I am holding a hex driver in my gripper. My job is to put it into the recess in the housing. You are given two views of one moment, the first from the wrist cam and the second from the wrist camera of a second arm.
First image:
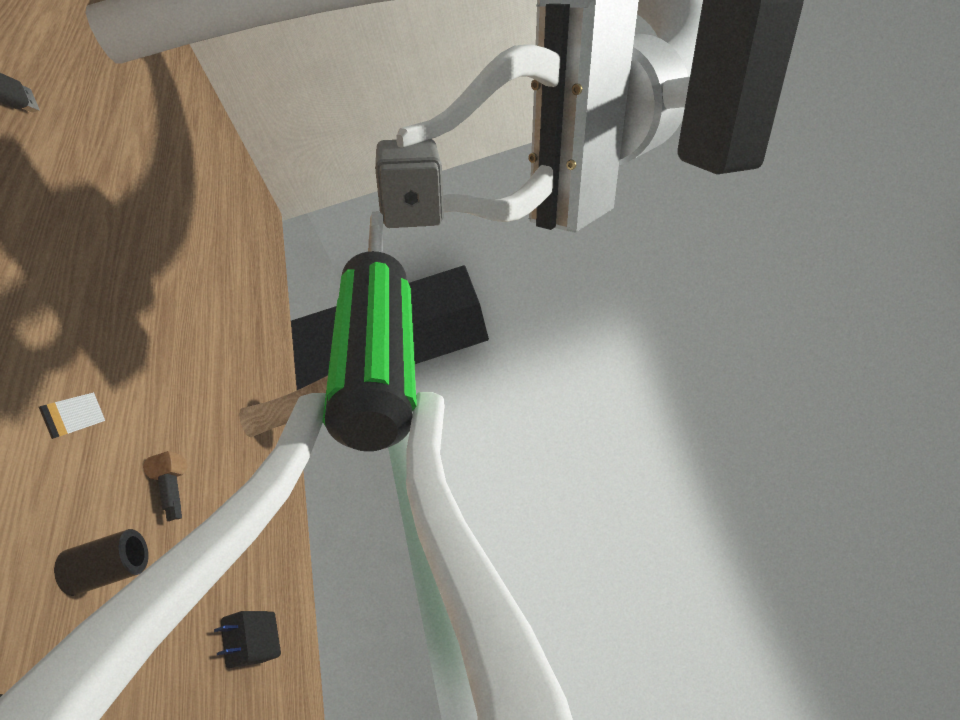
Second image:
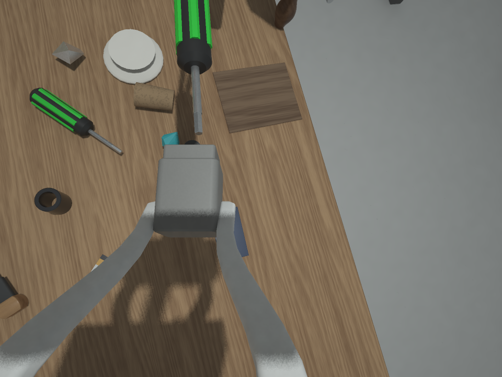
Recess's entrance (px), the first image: (411, 198)
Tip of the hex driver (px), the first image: (376, 216)
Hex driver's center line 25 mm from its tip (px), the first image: (375, 255)
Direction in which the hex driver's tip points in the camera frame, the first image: [-0.12, -0.63, 0.77]
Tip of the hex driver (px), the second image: (198, 133)
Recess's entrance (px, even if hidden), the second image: (193, 153)
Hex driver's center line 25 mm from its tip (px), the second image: (196, 86)
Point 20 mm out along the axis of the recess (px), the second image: (195, 109)
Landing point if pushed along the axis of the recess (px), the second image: (197, 162)
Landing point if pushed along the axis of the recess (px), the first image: (377, 201)
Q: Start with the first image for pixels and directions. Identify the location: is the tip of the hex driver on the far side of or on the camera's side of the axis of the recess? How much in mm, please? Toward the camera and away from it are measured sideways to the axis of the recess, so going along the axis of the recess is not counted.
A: 1 mm to the far side
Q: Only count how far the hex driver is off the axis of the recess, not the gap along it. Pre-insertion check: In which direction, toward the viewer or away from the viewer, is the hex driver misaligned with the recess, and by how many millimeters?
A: Away from the viewer, 1 mm
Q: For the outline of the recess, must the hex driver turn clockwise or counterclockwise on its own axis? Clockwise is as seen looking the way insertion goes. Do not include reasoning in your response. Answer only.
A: Counterclockwise
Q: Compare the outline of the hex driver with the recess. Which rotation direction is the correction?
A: Counterclockwise
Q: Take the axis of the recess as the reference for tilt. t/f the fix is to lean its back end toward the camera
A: true
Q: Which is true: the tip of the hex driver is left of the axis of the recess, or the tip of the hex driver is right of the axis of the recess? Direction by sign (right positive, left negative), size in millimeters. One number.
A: -11
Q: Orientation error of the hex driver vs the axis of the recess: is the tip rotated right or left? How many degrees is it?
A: 0.4 degrees right
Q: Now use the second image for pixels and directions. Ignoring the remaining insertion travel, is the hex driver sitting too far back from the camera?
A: Yes.
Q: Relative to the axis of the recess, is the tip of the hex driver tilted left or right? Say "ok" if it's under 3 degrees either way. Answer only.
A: Right
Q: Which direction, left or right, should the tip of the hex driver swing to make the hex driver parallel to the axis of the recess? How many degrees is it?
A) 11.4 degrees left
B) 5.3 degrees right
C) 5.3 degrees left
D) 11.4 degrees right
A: C
